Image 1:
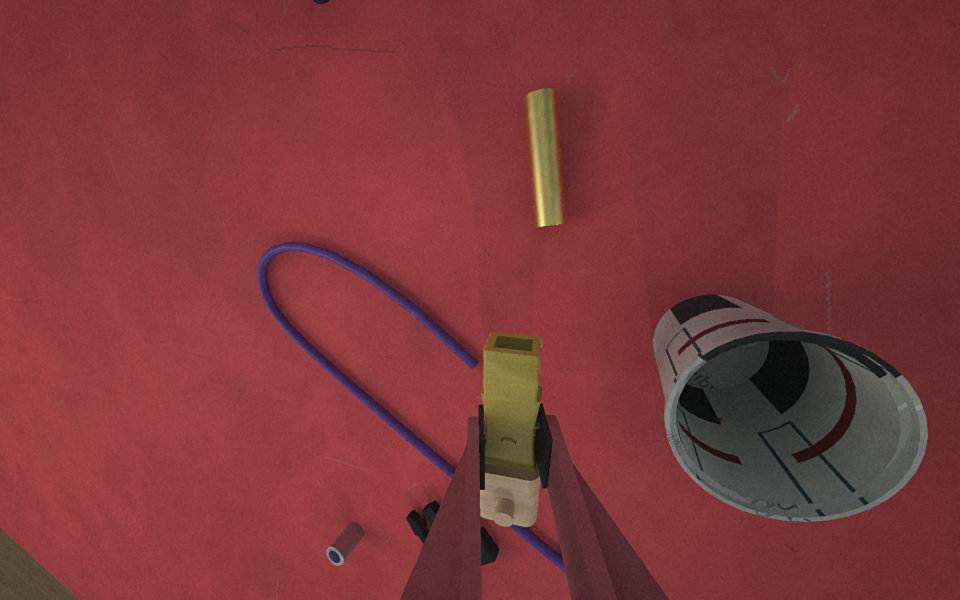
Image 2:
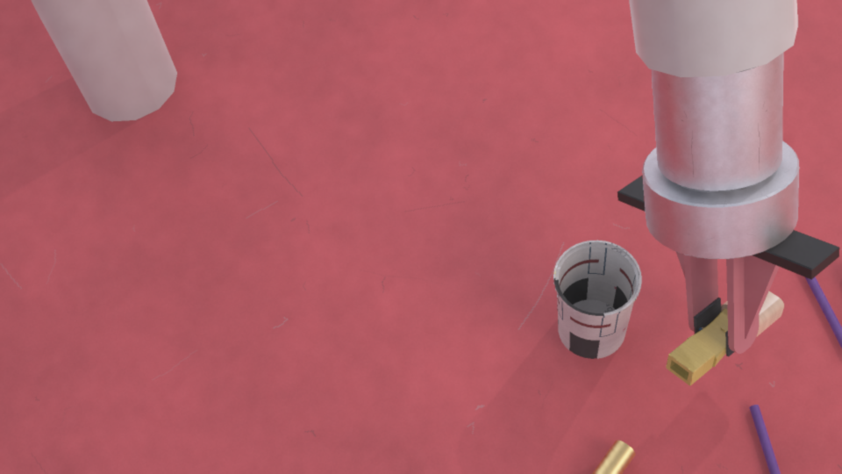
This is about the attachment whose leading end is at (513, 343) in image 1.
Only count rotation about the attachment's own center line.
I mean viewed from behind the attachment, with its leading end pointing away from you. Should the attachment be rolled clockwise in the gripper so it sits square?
Yes
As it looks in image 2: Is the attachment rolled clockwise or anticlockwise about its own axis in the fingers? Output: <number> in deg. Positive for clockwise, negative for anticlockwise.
13.4
